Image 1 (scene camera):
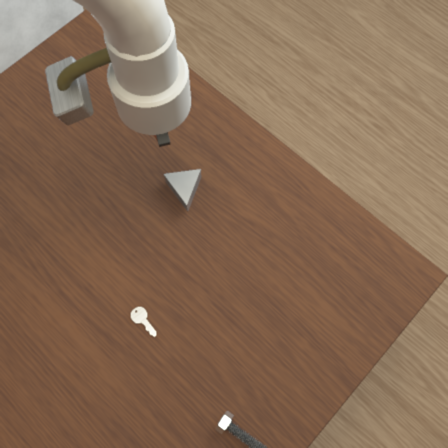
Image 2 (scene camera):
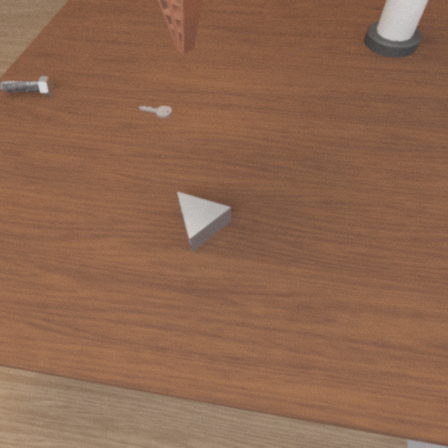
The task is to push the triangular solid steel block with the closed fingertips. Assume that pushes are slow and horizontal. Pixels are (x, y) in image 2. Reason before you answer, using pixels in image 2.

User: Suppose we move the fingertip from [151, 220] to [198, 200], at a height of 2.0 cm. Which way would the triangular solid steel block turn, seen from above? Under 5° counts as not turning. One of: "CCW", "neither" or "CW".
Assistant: Center of mass: [200, 219]
Looking along the push, its line passes 2.1 cm left of the center of mass.
Pushing on the left turns it clockwise.
Answer: CW
